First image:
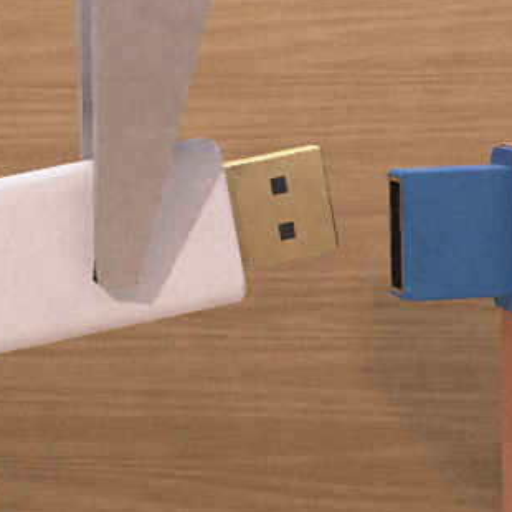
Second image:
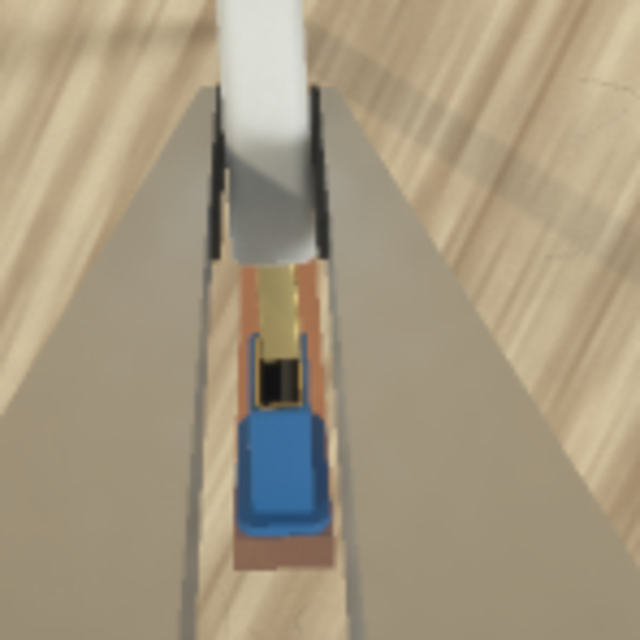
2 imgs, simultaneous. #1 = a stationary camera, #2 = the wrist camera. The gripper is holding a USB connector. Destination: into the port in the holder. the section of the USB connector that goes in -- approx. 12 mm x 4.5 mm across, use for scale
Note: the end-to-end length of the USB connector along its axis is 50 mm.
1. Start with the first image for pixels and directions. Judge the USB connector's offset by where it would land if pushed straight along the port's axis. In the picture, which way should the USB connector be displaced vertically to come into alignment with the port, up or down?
Down

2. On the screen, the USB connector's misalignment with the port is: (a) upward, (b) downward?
(a) upward

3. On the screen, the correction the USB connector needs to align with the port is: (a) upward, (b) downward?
(b) downward

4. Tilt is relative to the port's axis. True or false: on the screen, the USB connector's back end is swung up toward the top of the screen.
False
